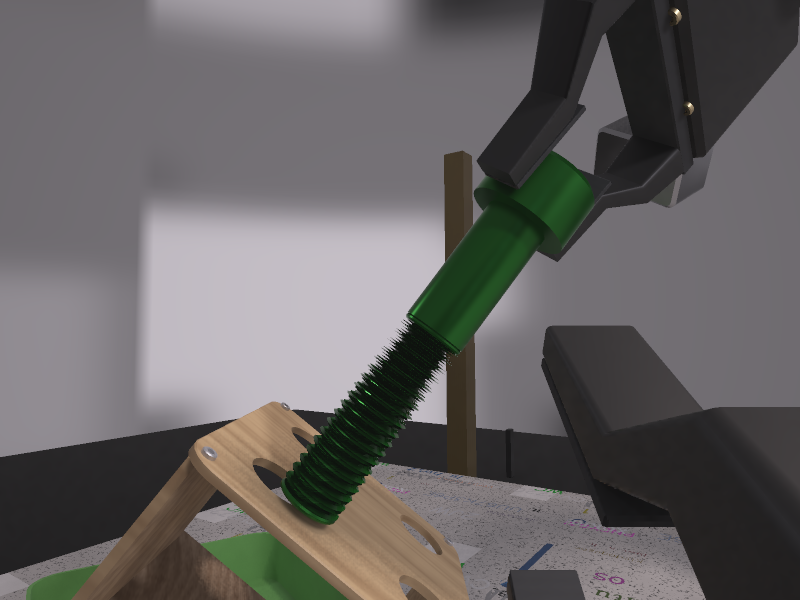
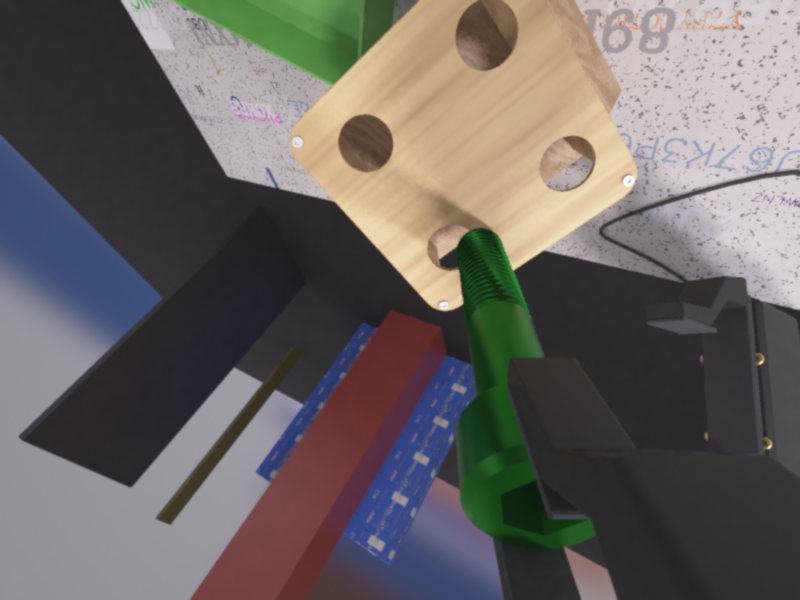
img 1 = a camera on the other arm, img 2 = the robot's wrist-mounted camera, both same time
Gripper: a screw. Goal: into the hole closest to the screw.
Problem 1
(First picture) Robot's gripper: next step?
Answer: Tilt the screw's tail end 2 degrees right, pivoting on its tip. Move the screw 9.5 mm left and 6.3 mm away from the camera. Then guide it straight in.

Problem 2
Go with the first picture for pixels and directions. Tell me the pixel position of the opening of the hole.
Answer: (281, 482)

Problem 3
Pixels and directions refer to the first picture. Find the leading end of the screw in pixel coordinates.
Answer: (307, 502)

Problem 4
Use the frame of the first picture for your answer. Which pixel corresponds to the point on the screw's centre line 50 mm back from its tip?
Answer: (412, 361)

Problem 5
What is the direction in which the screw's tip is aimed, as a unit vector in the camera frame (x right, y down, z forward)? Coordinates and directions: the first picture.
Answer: [-0.60, 0.80, -0.06]

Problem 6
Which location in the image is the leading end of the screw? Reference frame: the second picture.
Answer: (479, 248)

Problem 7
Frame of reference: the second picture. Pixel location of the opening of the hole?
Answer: (451, 248)

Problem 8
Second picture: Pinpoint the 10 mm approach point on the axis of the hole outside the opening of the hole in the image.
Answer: (453, 257)

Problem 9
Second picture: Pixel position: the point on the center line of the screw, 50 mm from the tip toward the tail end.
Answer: (494, 311)

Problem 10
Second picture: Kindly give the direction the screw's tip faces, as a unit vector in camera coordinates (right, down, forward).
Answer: [0.06, -0.51, 0.86]

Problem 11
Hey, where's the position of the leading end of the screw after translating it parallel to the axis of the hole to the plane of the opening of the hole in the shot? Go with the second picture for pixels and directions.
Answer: (478, 246)

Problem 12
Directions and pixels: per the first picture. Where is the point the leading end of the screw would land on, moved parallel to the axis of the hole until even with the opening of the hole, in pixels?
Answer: (301, 509)
